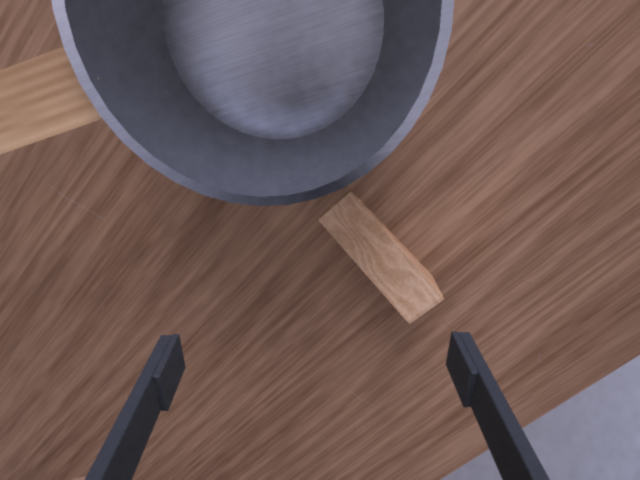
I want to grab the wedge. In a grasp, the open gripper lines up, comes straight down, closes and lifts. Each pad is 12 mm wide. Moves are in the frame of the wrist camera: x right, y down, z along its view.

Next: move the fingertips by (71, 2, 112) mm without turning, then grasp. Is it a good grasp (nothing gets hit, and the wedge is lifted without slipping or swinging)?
No.

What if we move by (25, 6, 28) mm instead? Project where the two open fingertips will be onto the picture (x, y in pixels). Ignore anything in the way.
(282, 346) and (494, 343)

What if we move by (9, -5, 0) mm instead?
(214, 331) and (479, 328)
